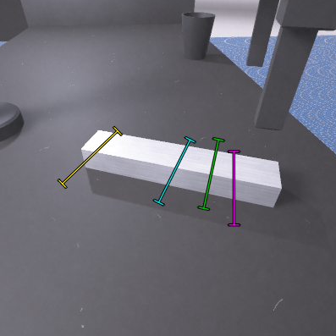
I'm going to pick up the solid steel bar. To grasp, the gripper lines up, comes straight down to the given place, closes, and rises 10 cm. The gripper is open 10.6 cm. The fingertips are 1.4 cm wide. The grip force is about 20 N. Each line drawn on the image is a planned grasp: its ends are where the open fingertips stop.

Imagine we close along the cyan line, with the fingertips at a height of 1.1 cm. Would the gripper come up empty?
No.
